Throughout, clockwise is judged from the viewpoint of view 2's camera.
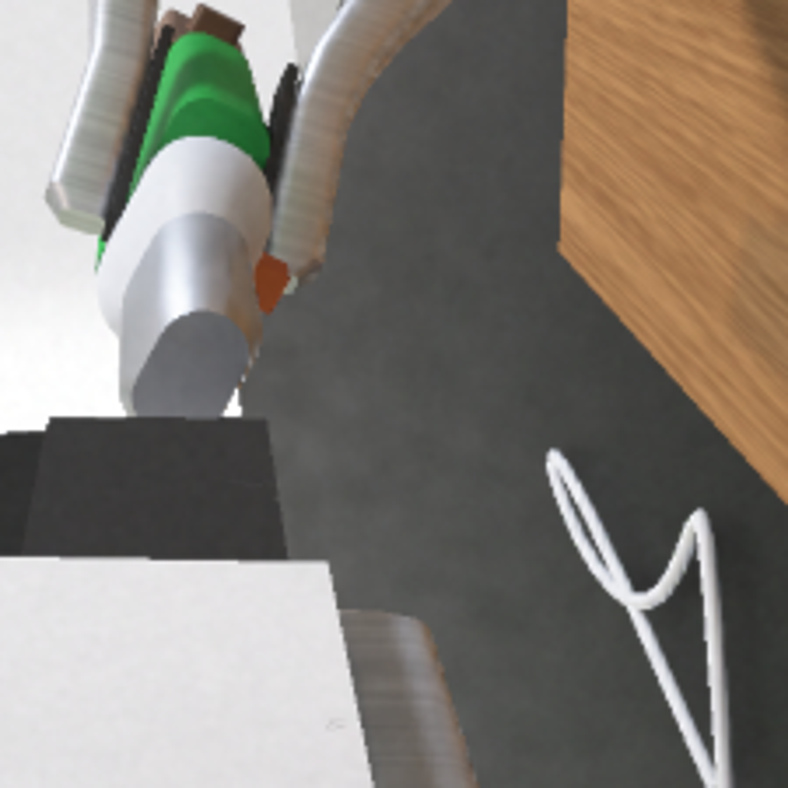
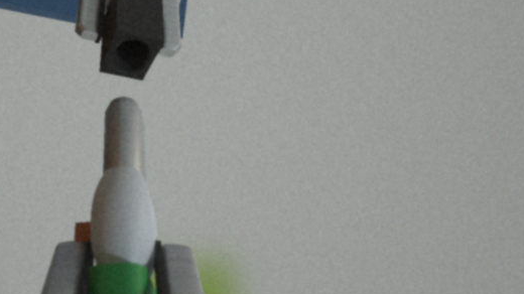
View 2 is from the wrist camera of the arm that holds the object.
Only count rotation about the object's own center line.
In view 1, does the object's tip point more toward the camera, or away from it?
toward
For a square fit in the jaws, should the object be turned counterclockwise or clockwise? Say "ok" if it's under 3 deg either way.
clockwise
